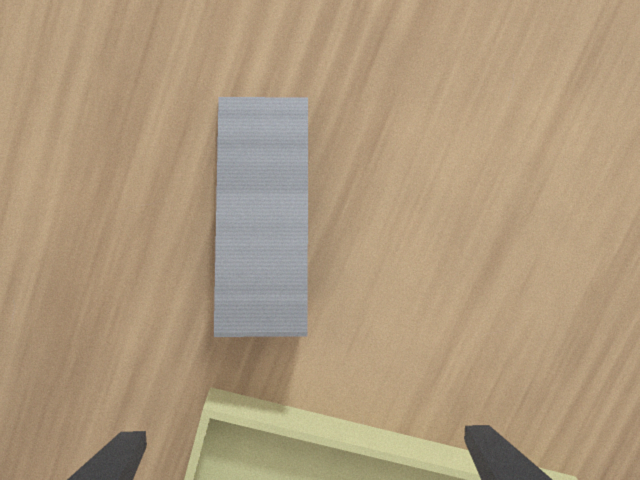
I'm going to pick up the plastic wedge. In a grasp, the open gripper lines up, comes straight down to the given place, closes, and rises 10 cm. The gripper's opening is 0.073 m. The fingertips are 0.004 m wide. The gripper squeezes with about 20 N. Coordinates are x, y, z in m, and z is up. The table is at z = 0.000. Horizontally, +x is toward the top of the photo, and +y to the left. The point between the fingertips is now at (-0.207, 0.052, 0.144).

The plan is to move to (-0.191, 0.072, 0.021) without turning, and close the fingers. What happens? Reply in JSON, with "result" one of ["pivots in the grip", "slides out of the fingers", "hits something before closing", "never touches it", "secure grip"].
{"result": "secure grip"}
